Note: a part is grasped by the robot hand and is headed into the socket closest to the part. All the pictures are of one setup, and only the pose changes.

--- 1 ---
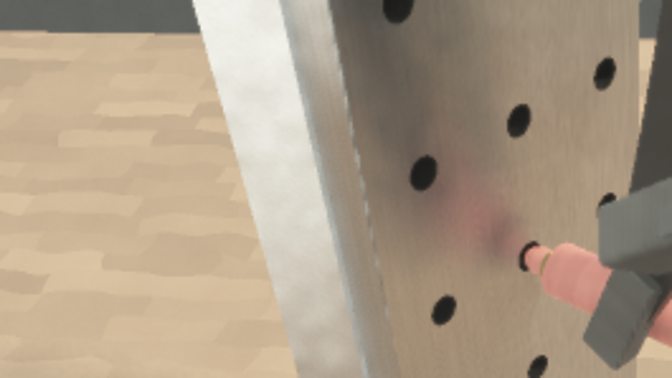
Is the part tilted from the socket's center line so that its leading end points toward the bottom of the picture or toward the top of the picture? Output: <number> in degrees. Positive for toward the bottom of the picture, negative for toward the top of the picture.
+3
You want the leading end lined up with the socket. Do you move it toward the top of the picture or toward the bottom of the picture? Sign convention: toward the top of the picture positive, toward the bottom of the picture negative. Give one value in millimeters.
-0.1
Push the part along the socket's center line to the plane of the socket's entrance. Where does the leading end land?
(529, 255)
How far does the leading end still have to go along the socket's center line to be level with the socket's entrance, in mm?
0.3 mm

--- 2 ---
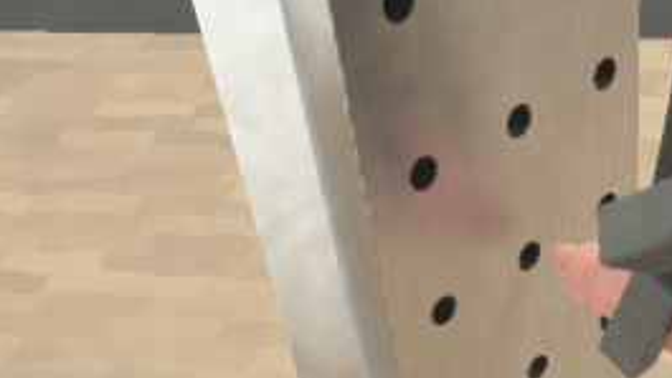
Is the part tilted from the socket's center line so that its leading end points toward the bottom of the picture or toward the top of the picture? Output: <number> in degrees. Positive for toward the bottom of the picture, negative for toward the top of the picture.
-3
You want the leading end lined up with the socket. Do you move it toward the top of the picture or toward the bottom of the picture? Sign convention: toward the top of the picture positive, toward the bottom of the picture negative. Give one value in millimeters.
-3.6
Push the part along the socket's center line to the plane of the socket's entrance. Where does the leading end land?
(530, 239)
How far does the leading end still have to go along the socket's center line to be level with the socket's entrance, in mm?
8.3 mm

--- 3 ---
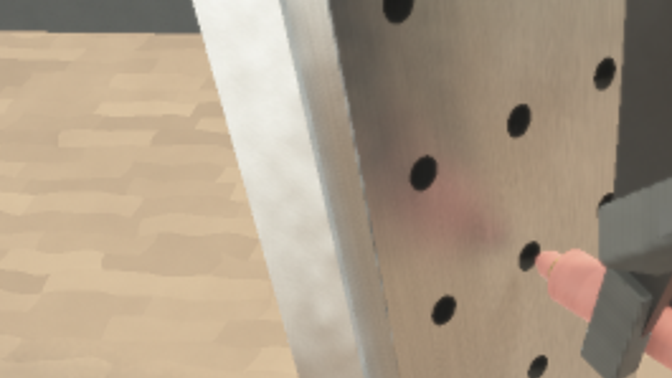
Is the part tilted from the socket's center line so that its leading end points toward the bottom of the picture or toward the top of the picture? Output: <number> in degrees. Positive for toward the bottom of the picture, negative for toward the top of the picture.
-2
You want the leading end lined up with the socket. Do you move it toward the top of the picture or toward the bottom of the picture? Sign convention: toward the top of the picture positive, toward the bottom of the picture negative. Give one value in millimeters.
-0.6
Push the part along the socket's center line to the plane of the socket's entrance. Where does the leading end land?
(522, 249)
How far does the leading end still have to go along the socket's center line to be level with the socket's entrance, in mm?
6.1 mm

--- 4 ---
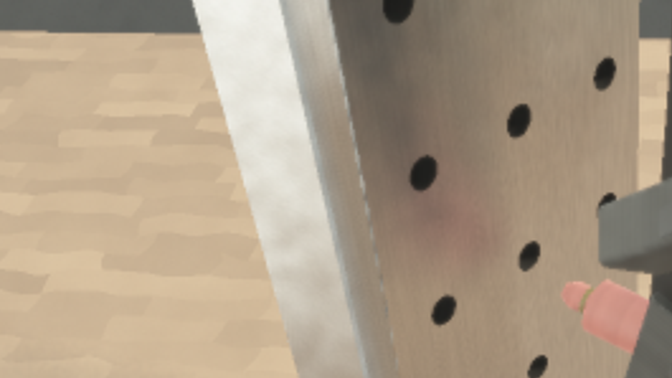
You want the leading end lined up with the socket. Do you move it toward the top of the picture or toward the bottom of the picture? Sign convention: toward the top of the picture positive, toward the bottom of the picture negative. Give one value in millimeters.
+2.8
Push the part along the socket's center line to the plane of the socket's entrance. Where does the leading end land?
(529, 270)
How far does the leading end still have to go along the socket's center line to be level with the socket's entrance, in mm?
11.8 mm

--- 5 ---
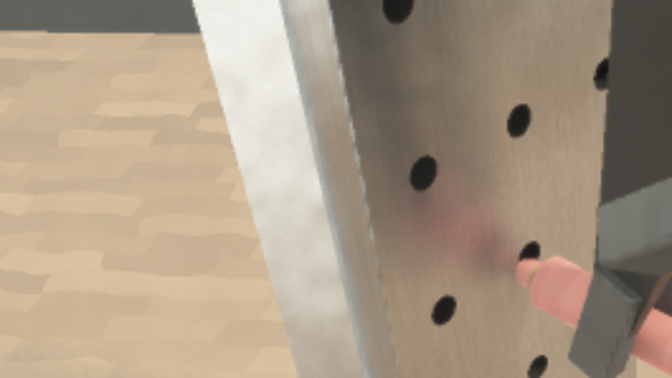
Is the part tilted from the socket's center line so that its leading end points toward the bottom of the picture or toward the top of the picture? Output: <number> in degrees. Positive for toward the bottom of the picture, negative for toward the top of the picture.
+1
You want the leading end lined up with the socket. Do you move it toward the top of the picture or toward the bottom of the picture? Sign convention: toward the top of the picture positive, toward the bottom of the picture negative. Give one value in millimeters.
+3.3
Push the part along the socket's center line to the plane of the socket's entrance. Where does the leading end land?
(520, 268)
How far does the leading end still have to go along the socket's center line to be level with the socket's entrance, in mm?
0.2 mm

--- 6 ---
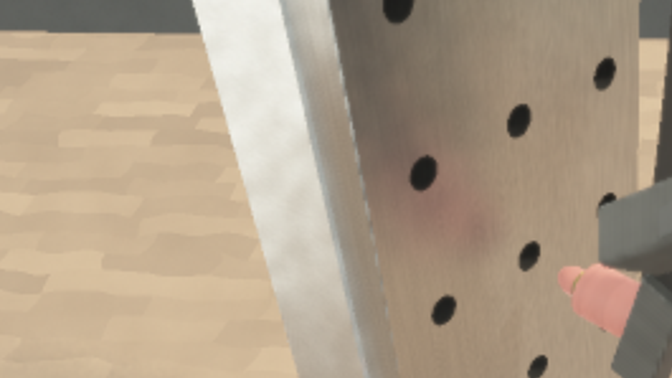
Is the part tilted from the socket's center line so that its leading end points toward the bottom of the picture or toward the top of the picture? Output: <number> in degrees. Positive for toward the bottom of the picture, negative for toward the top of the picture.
0
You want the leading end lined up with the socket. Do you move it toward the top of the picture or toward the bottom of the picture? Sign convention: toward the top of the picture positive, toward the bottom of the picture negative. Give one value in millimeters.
+0.1
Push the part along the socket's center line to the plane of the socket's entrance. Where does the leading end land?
(529, 256)
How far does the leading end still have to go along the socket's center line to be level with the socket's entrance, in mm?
10.9 mm

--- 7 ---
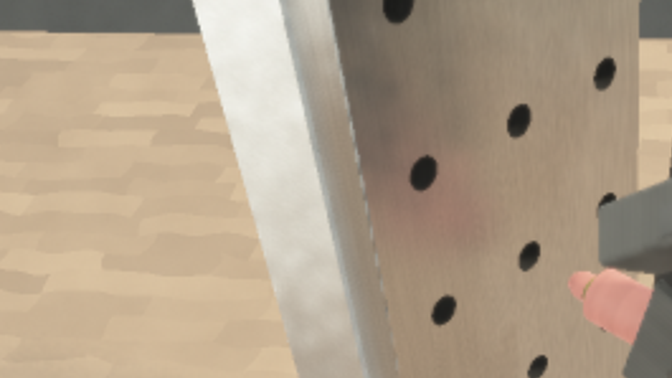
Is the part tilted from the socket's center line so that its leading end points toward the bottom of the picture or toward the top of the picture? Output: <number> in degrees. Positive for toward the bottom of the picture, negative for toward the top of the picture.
0
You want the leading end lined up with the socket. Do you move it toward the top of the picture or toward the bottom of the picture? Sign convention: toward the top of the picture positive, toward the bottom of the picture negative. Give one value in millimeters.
0.0
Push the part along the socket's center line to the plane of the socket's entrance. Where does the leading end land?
(529, 256)
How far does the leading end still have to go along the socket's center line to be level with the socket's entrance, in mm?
14.2 mm

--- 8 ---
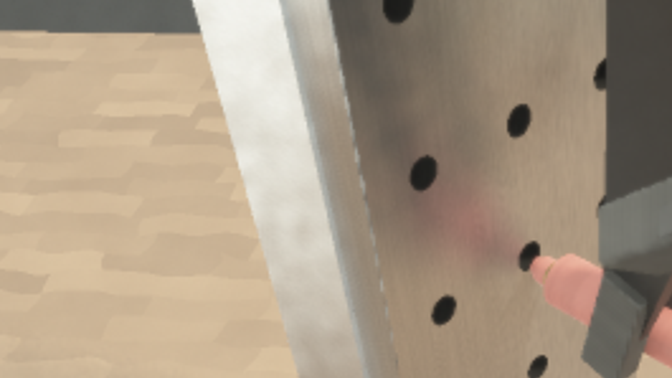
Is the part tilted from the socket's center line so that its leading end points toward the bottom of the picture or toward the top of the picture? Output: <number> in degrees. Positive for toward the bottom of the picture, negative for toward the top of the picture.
0
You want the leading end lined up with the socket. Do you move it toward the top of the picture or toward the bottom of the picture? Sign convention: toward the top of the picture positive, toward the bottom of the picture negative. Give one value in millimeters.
+1.1
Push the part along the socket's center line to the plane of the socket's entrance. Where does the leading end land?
(530, 262)
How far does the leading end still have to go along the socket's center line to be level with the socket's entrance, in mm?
1.8 mm
